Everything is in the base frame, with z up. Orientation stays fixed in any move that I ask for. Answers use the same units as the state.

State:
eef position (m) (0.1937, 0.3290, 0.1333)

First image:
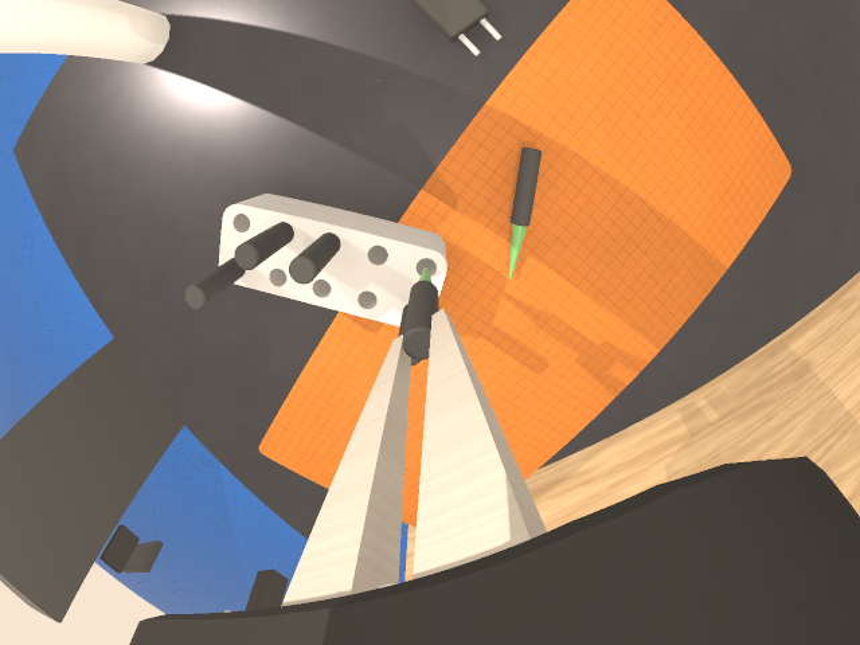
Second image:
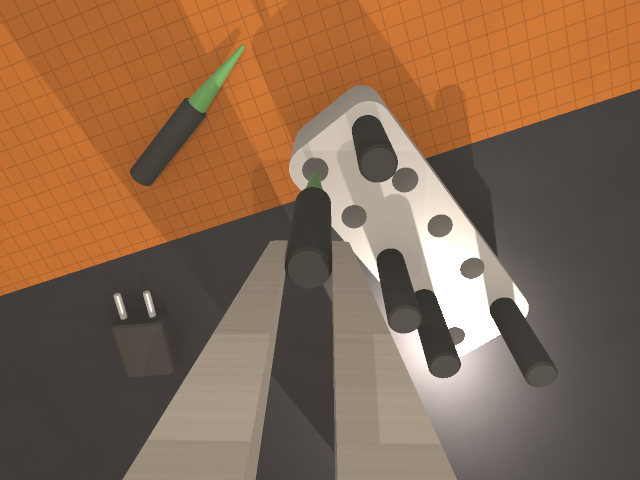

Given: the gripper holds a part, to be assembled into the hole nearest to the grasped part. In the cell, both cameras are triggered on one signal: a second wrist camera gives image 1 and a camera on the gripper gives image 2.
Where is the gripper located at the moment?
(0.1937, 0.3290, 0.1333)

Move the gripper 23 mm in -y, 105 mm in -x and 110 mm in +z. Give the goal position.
(0.0887, 0.3060, 0.2433)
